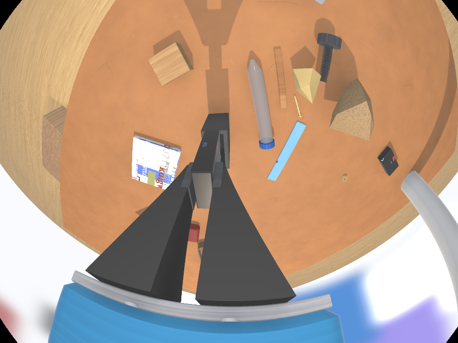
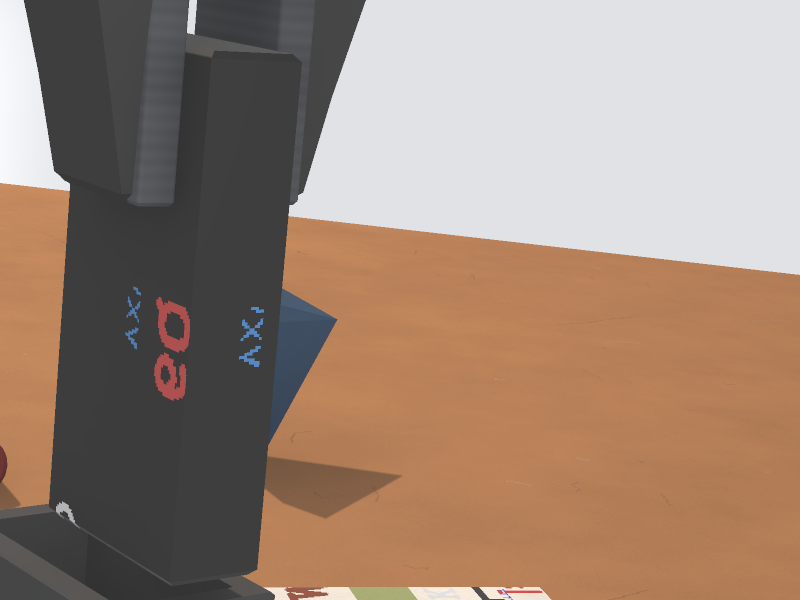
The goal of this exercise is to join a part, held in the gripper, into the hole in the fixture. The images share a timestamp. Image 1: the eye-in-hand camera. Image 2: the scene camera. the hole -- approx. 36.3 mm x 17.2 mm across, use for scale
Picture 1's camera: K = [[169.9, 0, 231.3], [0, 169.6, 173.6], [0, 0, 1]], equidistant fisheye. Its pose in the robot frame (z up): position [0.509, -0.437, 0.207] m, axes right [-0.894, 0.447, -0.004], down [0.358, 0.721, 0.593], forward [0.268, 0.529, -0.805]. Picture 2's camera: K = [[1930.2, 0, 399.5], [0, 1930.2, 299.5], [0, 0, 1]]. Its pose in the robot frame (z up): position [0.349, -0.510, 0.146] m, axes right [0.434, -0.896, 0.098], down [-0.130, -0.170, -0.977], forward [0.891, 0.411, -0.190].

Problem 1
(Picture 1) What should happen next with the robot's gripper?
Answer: Turn the part 2.1° anticlockwise, as seen from its back end. Shift the part 3.4 mm to the right and 8.5 mm further from the camera. Then slide it straight in.
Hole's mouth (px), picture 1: x=215, y=151
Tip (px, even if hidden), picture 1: x=213, y=144
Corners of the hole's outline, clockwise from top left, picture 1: x=205, y=134, x=223, y=134, x=225, y=166, x=209, y=166
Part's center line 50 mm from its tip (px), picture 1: x=206, y=177
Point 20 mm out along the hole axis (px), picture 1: x=213, y=161
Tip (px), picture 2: x=149, y=543
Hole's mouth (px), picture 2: x=103, y=553
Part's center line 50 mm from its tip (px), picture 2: x=178, y=166
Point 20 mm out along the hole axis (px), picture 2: x=114, y=409
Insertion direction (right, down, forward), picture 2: [-0.10, 0.98, 0.19]
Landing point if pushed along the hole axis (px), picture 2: x=146, y=573
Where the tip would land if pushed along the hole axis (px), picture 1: x=213, y=143
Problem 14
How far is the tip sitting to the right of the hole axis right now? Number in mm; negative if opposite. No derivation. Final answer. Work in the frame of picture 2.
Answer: 5.8
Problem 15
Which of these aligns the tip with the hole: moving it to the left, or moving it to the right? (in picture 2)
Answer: Left
